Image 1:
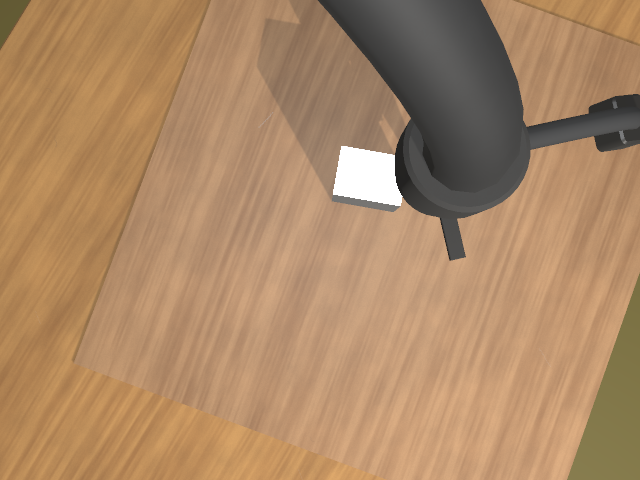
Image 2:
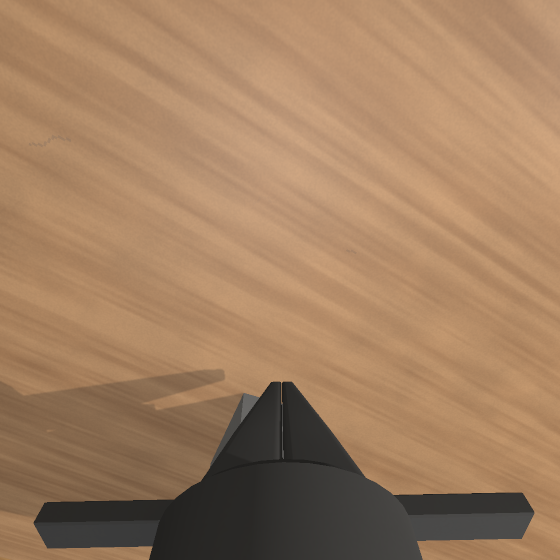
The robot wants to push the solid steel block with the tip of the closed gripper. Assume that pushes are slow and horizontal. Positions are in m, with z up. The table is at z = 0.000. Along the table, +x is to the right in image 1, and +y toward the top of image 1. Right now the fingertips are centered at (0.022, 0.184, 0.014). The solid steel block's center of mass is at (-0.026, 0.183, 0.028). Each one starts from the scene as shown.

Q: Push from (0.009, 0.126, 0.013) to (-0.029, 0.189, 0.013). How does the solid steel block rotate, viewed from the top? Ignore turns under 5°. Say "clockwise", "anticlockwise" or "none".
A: anticlockwise

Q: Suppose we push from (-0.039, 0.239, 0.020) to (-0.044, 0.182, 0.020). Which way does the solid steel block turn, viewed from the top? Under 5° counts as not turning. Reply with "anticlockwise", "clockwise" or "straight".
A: anticlockwise
